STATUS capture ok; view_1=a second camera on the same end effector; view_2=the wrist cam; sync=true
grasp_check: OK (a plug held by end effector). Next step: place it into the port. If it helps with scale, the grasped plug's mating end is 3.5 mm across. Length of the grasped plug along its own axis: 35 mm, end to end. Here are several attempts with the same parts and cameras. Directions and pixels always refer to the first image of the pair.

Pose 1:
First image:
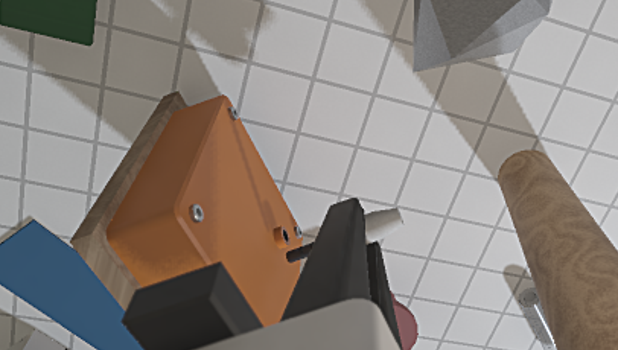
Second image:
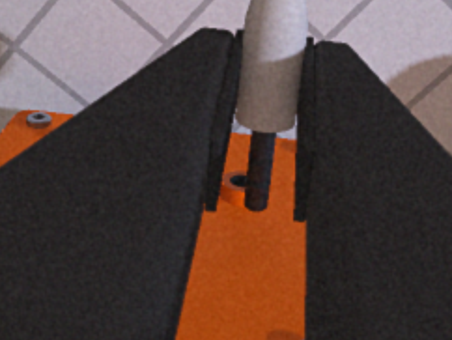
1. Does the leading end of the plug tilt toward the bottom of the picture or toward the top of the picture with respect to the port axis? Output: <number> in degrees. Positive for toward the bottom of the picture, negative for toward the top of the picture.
1
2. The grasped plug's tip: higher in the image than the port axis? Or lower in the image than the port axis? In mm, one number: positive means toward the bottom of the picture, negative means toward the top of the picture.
6.3
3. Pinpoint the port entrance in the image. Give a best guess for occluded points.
(285, 235)
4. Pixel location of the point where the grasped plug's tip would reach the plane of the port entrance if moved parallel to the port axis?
(286, 258)

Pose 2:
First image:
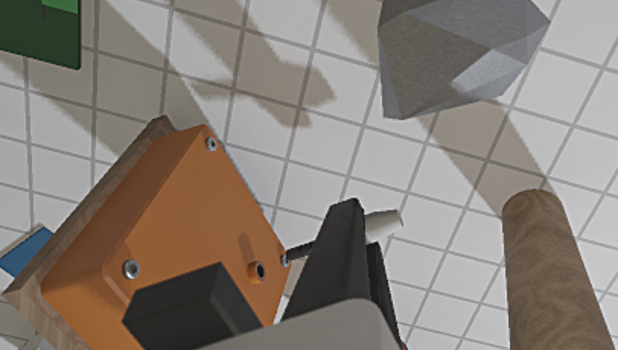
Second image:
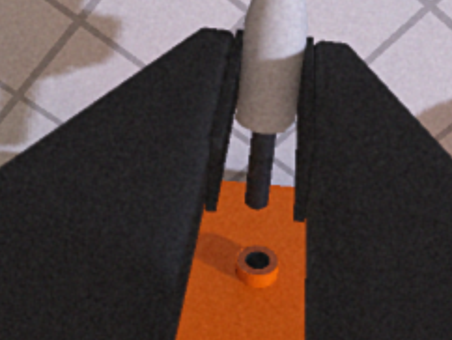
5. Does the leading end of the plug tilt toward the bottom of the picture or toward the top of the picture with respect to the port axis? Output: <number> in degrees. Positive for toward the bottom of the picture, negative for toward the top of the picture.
4
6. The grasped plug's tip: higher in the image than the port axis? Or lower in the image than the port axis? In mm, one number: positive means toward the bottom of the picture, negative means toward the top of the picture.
-2.3
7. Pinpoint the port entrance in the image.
(260, 271)
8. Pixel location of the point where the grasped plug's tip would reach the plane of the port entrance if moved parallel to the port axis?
(261, 262)

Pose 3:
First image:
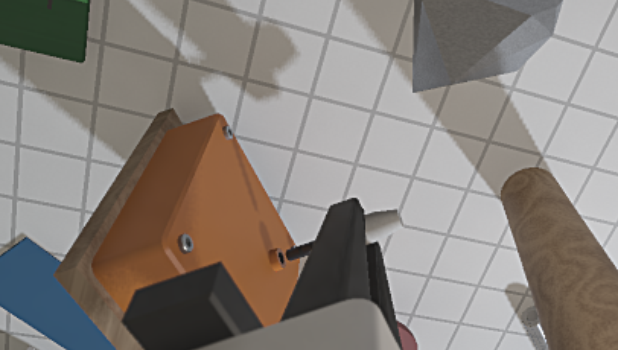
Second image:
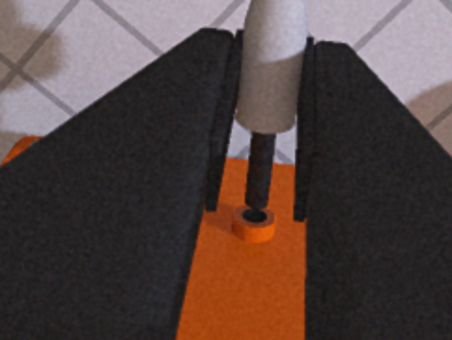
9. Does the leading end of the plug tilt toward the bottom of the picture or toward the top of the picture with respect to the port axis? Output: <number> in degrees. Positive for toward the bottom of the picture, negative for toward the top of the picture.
0
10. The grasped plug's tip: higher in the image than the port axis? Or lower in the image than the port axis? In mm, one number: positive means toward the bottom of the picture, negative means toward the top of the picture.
0.0
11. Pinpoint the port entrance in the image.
(281, 257)
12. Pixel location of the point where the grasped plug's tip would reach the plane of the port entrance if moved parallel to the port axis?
(281, 257)

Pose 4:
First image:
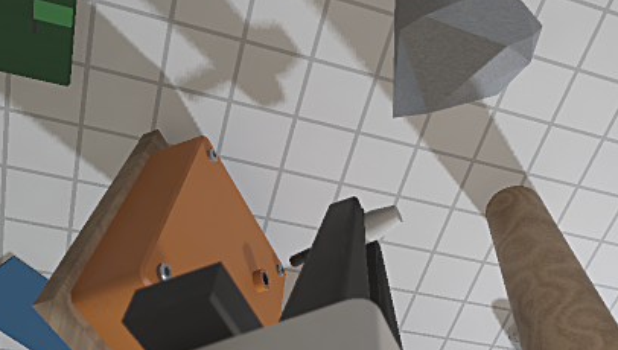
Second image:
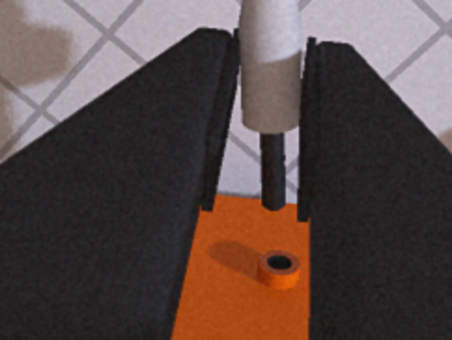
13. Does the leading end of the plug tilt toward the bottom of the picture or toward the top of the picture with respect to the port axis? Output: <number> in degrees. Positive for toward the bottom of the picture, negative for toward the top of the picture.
6
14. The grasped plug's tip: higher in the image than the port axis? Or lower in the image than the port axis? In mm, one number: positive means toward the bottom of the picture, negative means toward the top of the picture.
-2.1
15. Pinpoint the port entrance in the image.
(265, 278)
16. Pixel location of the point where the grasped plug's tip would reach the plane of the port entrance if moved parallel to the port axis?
(262, 272)

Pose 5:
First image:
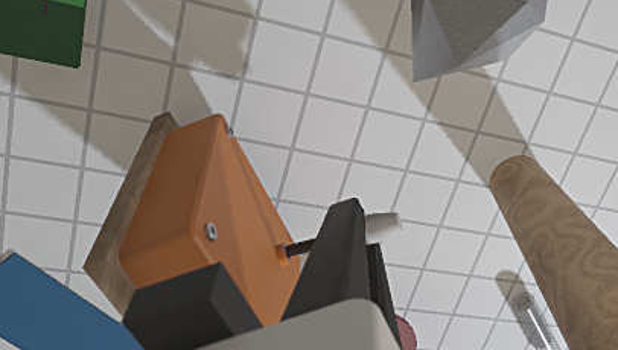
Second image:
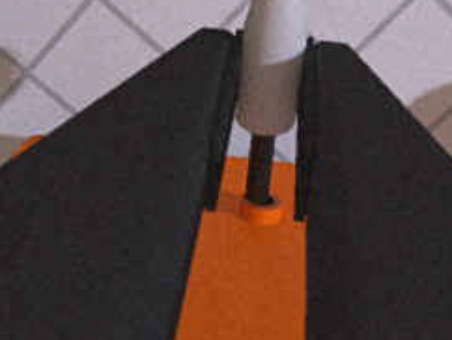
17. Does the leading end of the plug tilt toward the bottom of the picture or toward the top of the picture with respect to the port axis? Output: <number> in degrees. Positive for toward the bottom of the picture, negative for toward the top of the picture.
-6
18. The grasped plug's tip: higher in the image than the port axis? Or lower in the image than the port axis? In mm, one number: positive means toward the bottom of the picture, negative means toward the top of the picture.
-0.3
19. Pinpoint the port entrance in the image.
(287, 252)
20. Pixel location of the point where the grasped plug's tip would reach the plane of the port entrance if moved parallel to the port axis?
(286, 252)
